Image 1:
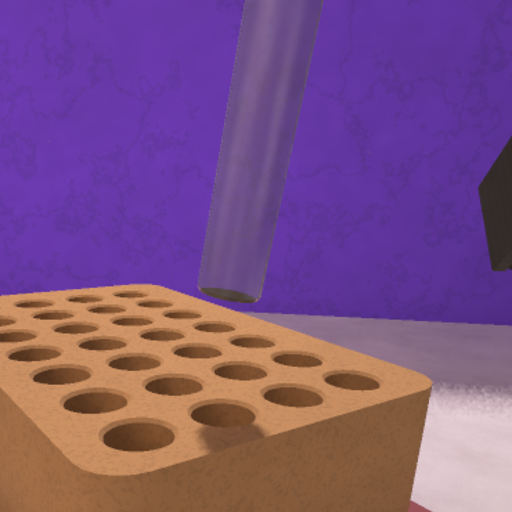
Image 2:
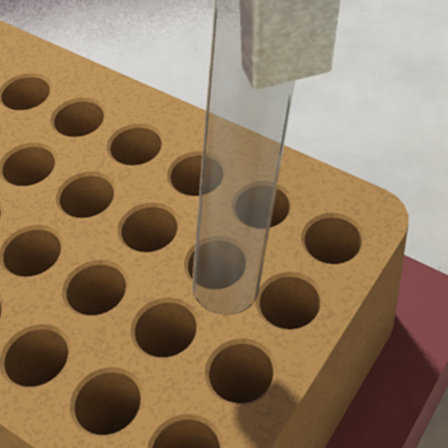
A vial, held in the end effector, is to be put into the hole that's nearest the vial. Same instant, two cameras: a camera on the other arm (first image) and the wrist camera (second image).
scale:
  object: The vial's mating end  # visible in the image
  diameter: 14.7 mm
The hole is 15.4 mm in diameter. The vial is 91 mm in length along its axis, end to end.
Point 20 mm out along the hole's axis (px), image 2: [236, 327]
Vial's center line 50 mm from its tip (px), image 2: [246, 124]
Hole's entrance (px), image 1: [223, 412]

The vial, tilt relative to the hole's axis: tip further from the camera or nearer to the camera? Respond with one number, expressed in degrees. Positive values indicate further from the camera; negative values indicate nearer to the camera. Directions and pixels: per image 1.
0
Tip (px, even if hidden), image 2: [225, 288]
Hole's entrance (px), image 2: [240, 370]

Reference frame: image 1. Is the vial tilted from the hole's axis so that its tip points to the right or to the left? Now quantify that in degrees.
Left, 9 degrees

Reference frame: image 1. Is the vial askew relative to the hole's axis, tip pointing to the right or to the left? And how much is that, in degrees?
Left, 9 degrees
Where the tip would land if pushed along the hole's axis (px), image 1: [224, 402]
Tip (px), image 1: [228, 295]
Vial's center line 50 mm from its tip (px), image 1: [275, 44]
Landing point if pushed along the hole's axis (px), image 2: [232, 349]
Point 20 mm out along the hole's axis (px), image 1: [226, 330]
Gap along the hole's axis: 26.7 mm

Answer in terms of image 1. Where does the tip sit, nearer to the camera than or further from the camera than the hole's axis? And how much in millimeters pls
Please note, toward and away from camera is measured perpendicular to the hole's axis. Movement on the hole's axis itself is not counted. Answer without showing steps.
Further, 6.2 mm

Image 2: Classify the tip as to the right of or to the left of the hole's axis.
Left

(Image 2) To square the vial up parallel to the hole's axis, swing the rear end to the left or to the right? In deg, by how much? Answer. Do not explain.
Left, 8 degrees

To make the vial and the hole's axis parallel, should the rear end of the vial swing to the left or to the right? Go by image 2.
Left
